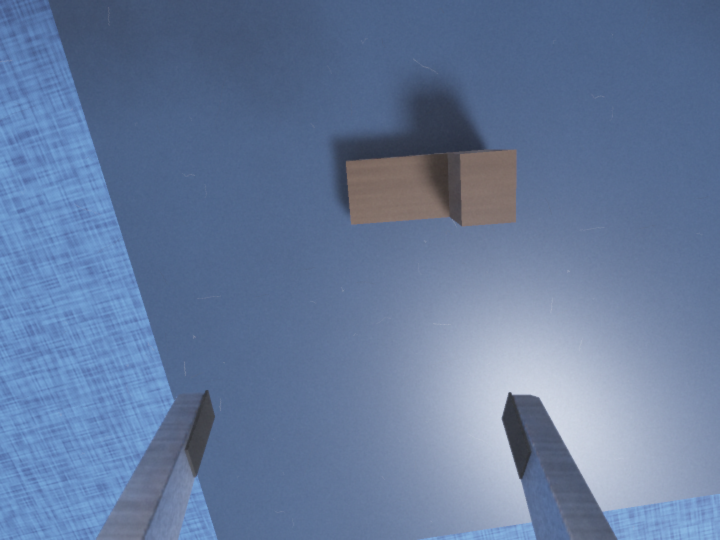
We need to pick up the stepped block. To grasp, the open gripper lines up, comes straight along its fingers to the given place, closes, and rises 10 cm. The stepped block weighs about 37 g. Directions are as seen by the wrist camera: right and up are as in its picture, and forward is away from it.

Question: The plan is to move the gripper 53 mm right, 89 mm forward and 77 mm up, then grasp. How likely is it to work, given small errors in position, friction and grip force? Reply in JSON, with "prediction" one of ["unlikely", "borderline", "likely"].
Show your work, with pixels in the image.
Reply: Open fingertips: (389, 179) and (560, 180)
Their height above the table: 38 mm
Way in: clear.
The fingers overlap it by 11 mm from their tips.
Width at the pads: 24 mm
Once gripped, the pads press on it head-on.
Weight: about 37 g
Center of mass: (441, 186)
The pads can hold that.
Answer: {"prediction": "likely"}

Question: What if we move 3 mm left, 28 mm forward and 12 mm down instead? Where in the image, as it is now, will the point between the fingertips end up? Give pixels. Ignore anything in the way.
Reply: (349, 418)

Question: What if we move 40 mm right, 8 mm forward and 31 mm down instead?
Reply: (499, 504)

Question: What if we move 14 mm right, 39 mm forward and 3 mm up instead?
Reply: (399, 363)

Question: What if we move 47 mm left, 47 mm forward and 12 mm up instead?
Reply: (231, 334)
